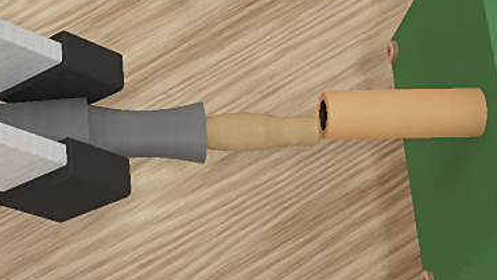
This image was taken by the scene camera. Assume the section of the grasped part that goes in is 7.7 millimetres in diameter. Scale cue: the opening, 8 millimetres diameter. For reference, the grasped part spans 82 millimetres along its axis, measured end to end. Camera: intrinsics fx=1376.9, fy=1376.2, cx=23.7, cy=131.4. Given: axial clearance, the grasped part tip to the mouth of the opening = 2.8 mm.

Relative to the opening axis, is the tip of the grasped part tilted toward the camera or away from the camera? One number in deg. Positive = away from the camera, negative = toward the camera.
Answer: 0
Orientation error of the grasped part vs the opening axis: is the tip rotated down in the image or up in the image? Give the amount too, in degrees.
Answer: 0 degrees
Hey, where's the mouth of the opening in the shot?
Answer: (323, 115)
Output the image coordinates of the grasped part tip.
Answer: (314, 130)
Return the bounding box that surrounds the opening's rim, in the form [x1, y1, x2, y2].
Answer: [319, 99, 327, 130]
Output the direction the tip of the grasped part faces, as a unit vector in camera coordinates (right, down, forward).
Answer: [1.00, -0.02, 0.03]
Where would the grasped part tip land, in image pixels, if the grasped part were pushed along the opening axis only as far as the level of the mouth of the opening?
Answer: (325, 130)
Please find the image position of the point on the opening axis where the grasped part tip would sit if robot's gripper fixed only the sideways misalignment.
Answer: (312, 115)
